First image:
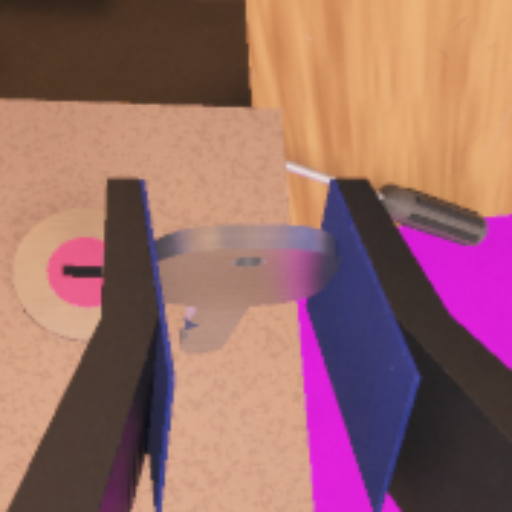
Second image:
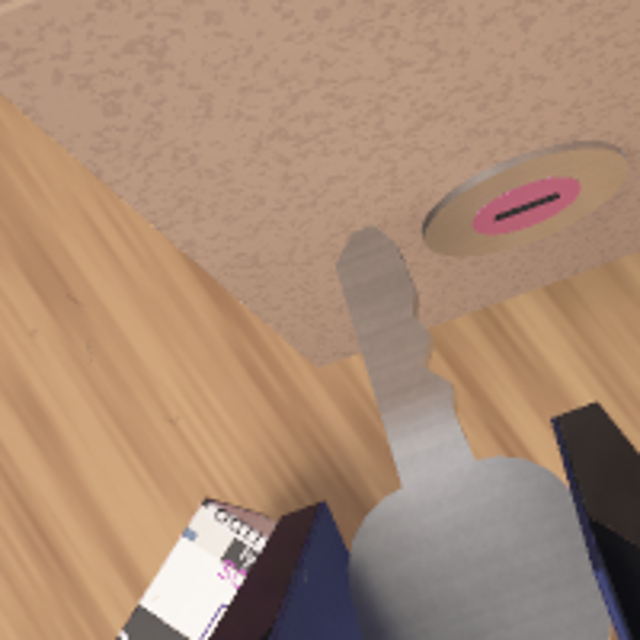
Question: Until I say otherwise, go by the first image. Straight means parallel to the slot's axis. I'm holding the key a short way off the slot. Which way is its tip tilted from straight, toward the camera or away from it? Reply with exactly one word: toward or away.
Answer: away

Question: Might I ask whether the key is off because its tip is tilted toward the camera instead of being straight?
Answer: No

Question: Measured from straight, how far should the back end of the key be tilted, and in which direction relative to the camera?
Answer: 8°, away from the camera

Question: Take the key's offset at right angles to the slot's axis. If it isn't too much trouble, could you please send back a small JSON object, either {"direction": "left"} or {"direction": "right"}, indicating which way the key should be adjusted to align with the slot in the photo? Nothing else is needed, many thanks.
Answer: {"direction": "left"}

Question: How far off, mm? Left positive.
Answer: -21 mm

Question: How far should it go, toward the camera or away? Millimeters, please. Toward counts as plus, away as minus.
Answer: -11 mm

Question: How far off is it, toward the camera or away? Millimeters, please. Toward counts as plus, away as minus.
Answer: +11 mm
